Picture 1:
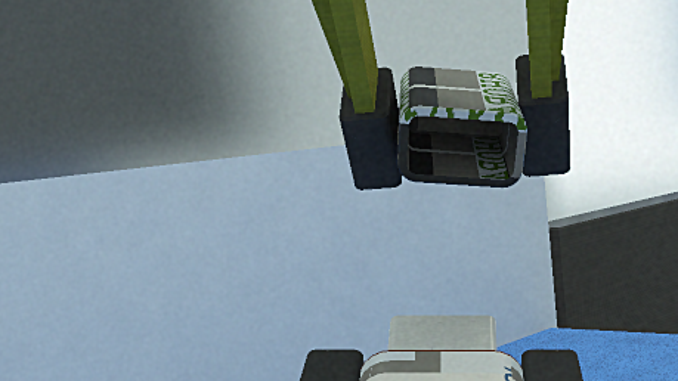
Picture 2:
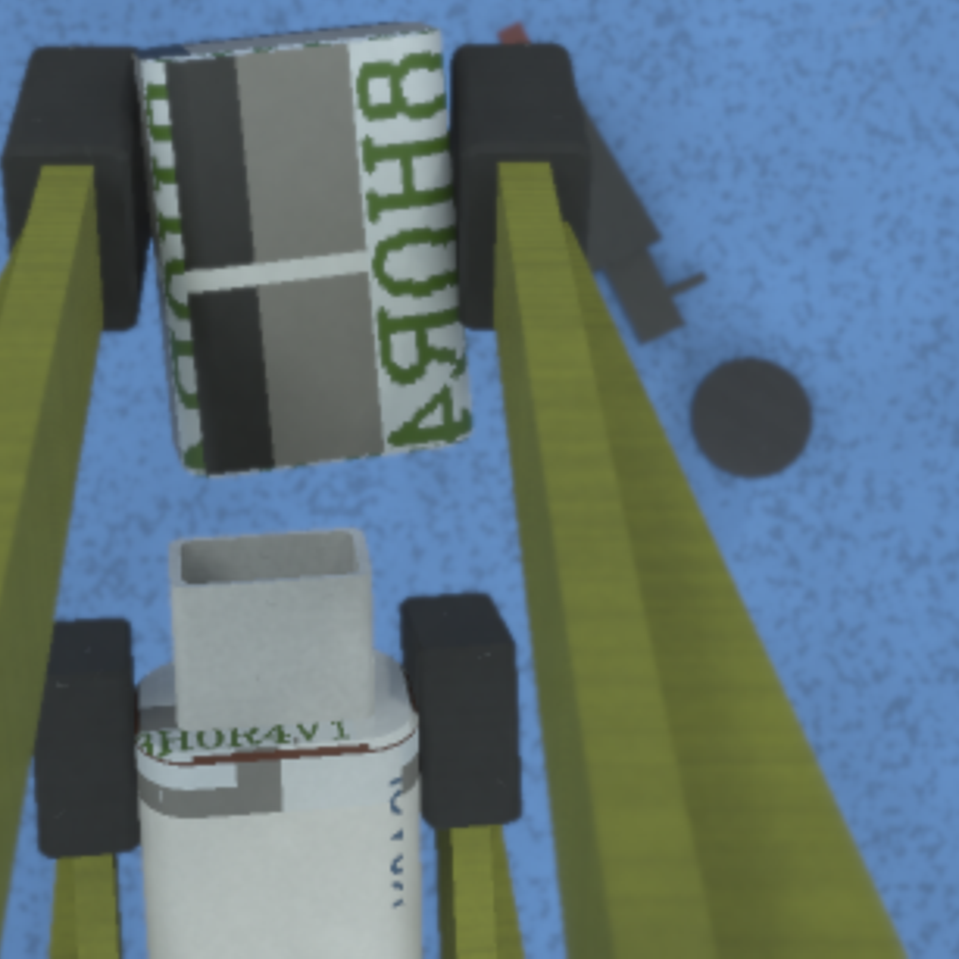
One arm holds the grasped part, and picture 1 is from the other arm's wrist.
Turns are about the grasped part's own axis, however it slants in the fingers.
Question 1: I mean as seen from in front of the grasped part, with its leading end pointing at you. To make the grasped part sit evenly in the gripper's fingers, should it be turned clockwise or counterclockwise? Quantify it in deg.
10° counterclockwise
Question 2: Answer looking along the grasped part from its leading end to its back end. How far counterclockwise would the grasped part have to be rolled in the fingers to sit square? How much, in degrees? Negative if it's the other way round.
+10
